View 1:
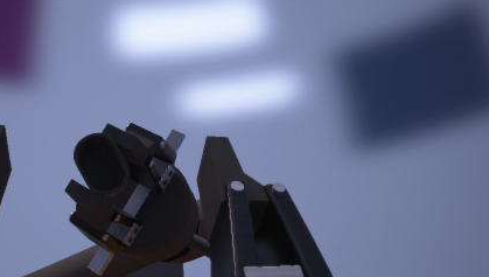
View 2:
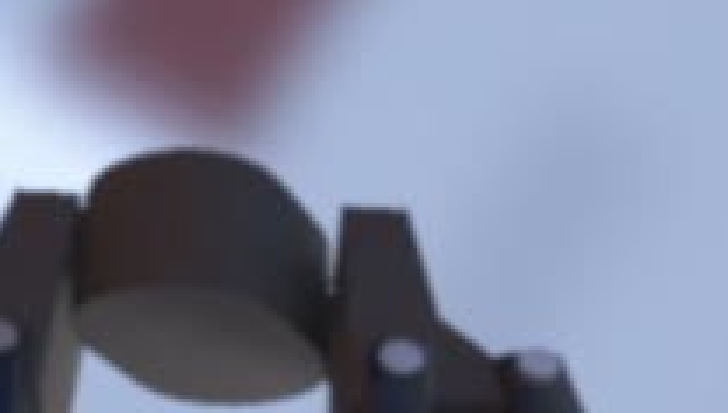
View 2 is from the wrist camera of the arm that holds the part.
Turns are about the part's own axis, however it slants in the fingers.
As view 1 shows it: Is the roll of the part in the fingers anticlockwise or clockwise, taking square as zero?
Clockwise
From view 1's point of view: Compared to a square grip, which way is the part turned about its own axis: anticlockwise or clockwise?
Clockwise
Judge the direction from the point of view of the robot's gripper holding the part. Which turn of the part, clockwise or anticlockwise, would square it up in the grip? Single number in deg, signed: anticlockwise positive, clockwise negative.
-28
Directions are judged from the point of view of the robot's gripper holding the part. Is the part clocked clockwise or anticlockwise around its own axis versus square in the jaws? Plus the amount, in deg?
28° anticlockwise
